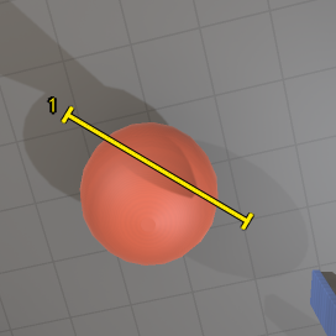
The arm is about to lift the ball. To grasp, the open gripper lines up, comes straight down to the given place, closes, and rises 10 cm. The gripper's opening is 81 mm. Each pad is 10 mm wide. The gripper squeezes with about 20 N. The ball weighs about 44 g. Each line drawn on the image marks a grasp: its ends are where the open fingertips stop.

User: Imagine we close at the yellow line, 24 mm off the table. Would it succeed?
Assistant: Yes
